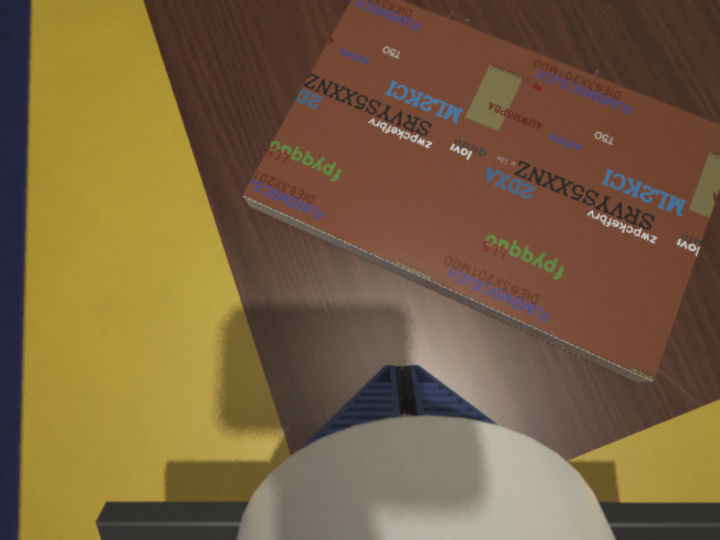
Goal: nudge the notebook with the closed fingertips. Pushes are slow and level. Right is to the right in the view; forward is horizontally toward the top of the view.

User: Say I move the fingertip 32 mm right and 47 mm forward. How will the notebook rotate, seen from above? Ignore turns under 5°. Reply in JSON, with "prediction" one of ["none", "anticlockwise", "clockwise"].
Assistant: {"prediction": "anticlockwise"}

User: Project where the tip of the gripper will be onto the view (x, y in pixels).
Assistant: (496, 225)

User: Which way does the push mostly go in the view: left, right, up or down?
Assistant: up

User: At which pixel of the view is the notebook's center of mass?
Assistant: (488, 170)
